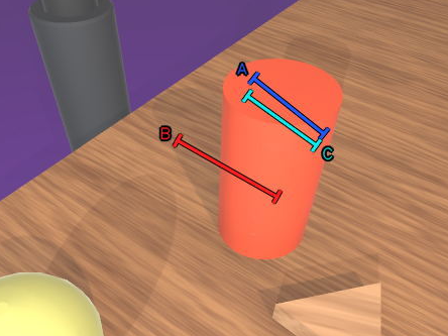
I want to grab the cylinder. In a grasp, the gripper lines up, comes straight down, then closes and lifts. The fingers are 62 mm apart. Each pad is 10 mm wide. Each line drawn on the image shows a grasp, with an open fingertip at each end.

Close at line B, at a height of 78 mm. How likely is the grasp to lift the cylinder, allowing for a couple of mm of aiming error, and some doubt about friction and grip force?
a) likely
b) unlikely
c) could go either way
b
